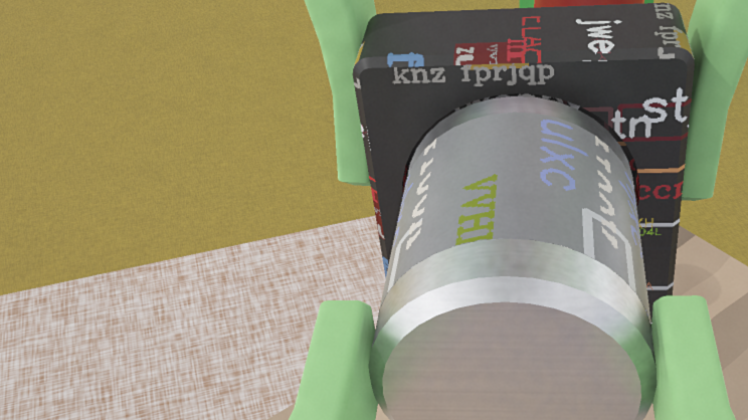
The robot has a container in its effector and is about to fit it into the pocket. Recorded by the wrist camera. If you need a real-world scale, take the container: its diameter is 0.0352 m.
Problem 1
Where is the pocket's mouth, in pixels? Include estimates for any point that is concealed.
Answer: (519, 196)
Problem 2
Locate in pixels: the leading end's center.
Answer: (519, 186)
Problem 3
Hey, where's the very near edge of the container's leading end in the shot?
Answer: (521, 101)
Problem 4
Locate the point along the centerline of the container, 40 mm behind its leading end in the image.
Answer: (511, 378)
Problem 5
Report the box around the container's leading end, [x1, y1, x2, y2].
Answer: [421, 101, 618, 260]
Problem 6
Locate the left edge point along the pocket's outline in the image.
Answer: (402, 193)
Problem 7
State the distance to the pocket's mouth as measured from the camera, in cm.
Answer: 14.9 cm
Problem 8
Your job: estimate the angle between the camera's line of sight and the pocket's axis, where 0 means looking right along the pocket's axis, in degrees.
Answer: 37°
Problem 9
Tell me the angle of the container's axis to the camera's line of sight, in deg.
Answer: 36°
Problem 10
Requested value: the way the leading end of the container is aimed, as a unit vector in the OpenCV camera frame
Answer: [0.08, -0.61, 0.79]
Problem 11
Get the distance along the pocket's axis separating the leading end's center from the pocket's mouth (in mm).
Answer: 3.0 mm
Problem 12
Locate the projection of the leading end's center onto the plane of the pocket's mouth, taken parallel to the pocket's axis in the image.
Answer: (519, 175)
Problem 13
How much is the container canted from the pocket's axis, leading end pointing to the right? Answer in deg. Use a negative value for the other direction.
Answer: +1
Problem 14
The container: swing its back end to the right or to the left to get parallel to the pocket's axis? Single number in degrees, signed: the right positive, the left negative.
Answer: +1
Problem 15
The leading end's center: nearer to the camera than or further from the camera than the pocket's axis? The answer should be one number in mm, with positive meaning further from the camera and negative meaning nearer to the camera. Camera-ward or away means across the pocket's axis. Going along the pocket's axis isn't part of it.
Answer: -4.3
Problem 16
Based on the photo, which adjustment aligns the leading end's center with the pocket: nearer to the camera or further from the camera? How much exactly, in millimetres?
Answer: further, 4.3 mm
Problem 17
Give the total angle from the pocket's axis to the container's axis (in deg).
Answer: 1°
